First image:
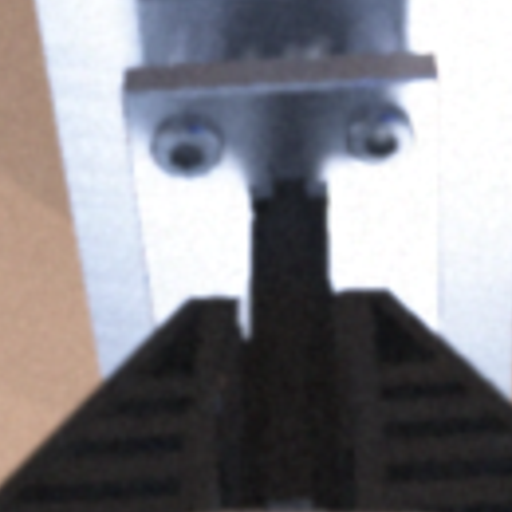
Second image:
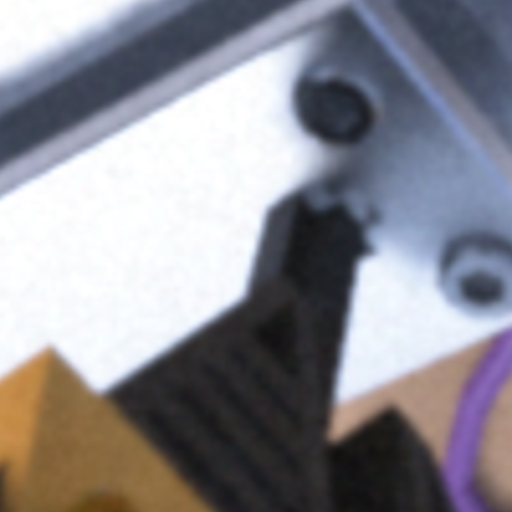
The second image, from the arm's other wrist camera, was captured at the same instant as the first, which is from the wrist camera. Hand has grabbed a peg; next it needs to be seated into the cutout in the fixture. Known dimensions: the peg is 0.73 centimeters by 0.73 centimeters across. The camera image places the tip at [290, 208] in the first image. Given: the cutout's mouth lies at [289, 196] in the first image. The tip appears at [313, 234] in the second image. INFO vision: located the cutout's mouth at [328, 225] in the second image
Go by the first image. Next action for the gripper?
Move the peg 1.4 mm towards the camera. Then push it straight in.
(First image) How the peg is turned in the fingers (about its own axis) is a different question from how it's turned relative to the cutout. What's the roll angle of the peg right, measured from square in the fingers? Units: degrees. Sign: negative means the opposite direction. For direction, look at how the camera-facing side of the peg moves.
0
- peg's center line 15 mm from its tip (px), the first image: [291, 352]
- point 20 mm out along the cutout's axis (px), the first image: [290, 395]
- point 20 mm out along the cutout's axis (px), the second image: [278, 464]
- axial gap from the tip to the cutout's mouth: 0.2 mm
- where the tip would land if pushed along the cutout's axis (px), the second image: [313, 233]
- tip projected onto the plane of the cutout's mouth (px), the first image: [290, 207]
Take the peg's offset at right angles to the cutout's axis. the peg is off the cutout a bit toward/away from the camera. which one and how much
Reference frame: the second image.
away, 1.0 mm
